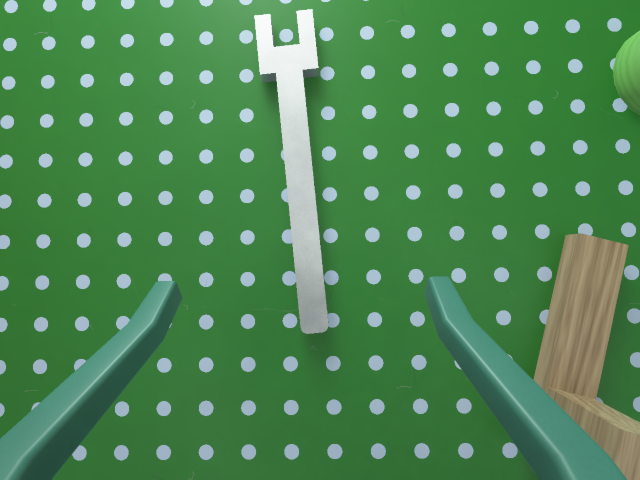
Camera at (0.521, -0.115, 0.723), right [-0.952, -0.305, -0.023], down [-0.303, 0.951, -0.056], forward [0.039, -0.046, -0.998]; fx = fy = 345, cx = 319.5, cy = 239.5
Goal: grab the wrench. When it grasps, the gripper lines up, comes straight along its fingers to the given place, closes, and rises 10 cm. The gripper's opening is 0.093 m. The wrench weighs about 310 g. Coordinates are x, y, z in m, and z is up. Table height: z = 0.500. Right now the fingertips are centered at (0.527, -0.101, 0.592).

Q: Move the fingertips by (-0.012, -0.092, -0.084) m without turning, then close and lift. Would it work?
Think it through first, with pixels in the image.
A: Open fingertips: (301, 146) and (449, 142)
Their height above the table: 0.009 m
Way in: a finger hits the wrench at (291, 157).
Answer: No

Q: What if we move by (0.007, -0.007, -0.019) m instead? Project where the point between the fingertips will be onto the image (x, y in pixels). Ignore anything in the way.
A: (295, 265)

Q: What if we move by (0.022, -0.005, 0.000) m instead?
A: (249, 258)

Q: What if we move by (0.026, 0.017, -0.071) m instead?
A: (260, 292)

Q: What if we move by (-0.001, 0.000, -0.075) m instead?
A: (312, 278)
